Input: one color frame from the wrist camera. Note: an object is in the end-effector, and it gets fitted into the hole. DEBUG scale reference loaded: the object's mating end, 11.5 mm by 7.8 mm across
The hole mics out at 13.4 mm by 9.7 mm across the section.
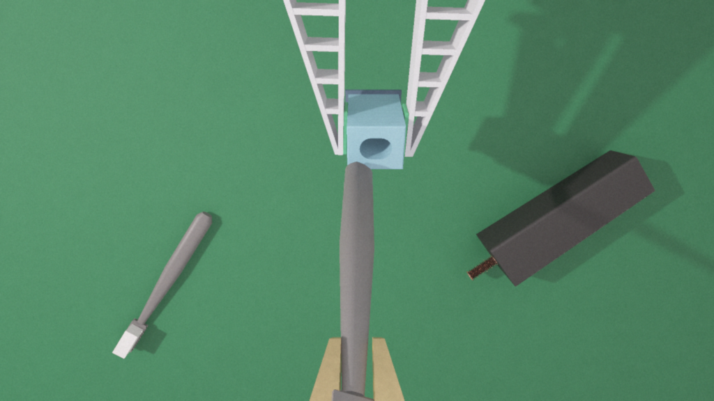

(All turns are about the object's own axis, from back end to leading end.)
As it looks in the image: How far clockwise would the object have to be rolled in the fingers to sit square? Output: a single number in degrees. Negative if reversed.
-25
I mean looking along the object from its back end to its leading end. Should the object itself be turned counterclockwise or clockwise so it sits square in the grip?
Counterclockwise
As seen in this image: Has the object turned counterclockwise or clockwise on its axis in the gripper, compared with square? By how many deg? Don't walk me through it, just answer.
Clockwise, 25°
